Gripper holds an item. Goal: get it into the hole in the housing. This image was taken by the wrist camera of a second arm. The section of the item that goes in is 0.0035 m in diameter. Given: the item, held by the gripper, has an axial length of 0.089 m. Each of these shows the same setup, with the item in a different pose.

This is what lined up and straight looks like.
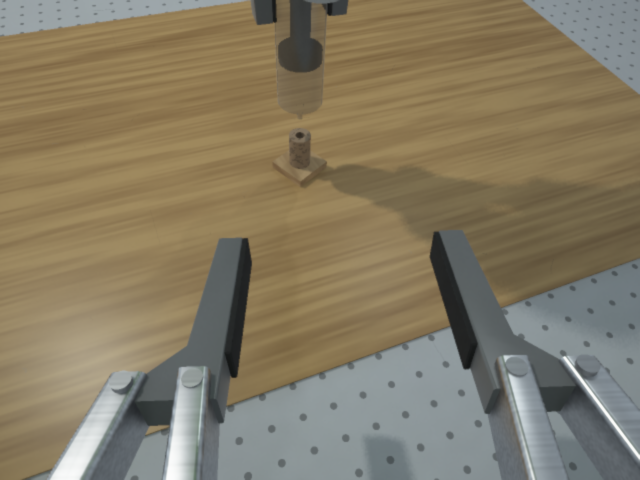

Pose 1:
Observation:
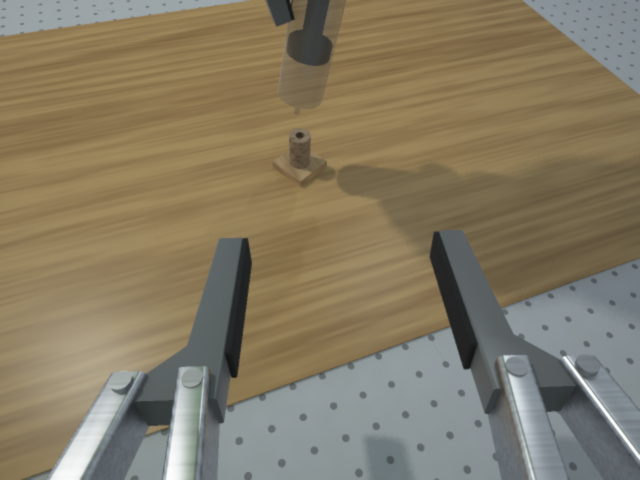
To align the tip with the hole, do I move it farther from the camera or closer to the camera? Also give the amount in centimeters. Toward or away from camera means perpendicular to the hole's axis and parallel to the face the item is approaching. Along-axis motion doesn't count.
0.1 cm farther
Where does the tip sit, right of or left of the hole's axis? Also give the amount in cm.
0.2 cm left
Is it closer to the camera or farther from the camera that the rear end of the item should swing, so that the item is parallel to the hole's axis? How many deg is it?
3° closer
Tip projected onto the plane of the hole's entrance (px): (296, 135)
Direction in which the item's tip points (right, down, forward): [-0.20, 0.62, 0.76]

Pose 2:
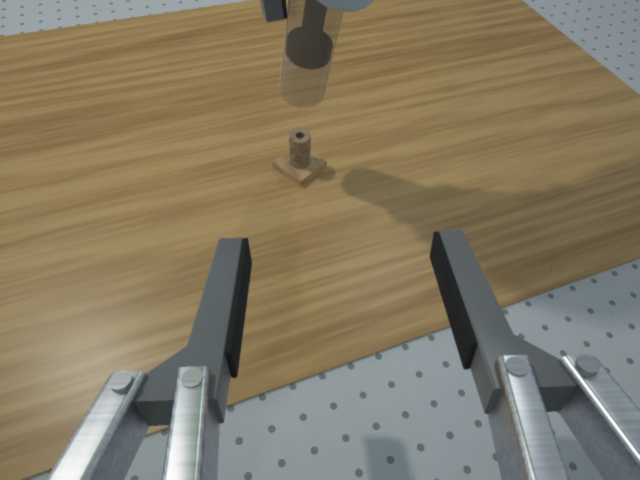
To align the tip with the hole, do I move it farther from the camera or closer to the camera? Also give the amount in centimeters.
0.0 cm
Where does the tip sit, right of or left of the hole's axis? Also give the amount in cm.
0.0 cm
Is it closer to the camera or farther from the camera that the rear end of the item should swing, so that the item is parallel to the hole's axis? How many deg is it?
8° farther
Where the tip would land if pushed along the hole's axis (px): (299, 135)
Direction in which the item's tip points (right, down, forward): [-0.16, 0.46, 0.87]
